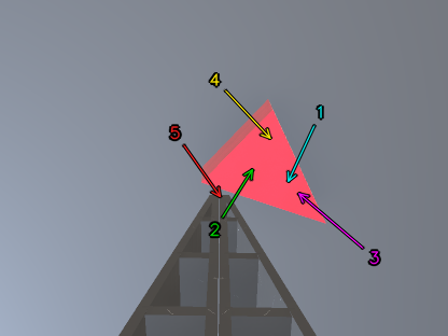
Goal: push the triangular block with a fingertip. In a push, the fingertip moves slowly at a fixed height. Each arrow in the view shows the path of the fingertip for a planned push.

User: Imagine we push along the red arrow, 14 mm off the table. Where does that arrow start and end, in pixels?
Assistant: From [183, 145] to [220, 196]

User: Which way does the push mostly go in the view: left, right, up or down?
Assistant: down

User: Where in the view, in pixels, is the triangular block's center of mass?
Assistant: [265, 165]

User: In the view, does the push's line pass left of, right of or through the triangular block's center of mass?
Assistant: Left of it

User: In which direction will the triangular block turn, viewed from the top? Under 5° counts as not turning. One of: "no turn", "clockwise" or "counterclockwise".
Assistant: counterclockwise
